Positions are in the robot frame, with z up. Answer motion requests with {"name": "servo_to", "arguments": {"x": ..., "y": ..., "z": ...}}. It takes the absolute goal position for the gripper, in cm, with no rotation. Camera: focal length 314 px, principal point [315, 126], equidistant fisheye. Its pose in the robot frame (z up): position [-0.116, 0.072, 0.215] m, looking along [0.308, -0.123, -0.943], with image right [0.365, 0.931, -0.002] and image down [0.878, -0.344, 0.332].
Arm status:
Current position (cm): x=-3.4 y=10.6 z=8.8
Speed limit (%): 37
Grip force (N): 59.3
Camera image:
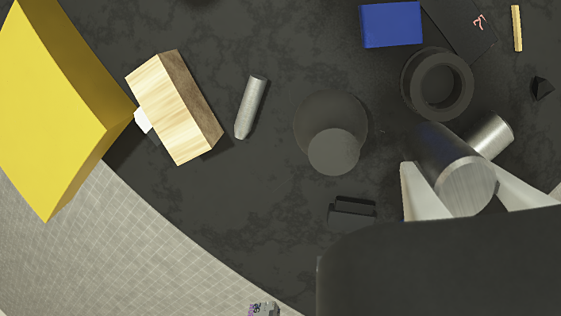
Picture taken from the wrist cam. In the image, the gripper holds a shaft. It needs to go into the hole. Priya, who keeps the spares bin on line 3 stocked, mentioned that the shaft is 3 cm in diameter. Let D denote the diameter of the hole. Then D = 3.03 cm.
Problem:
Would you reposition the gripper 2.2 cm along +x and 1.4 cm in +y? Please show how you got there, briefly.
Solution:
Now at x=-3.4 y=10.6 z=8.8
Move by x=2.2 y=1.4 z=0.0
x: -3.4 + 2.2 = -1.2
y: 10.6 + 1.4 = 12.0
z: 8.8 + 0.0 = 8.8
Final answer: {"name": "servo_to", "arguments": {"x": -1.2, "y": 12.0, "z": 8.8}}

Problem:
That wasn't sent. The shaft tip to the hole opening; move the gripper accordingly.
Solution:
{"name": "servo_to", "arguments": {"x": -4.9, "y": 13.6, "z": 4.9}}
